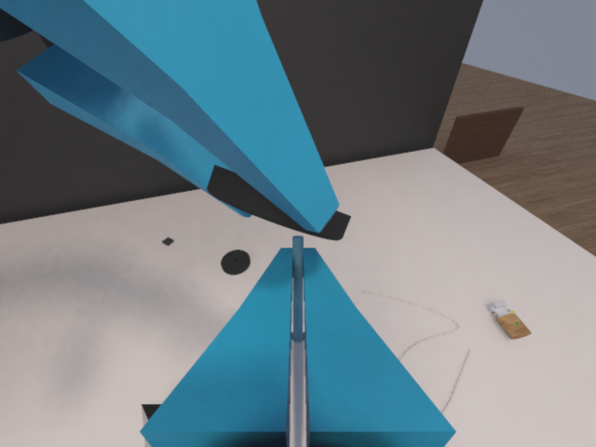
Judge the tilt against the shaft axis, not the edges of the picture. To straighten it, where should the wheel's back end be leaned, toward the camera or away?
It should be leaned toward the camera.

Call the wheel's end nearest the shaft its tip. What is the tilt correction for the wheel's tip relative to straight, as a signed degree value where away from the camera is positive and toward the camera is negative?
+5°

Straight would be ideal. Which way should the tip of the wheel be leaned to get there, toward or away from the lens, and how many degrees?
Away from the lens, 5°

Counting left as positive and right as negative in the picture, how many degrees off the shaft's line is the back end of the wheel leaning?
-21°

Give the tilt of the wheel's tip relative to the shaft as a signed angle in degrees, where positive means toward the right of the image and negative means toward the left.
-21°

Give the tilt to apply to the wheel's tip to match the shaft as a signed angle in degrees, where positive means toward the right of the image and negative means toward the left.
+21°

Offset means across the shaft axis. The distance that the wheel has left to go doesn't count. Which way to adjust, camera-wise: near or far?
Far.

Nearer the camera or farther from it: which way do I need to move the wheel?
Farther from it.

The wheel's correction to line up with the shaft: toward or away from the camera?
Away

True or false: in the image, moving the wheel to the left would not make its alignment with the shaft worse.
False
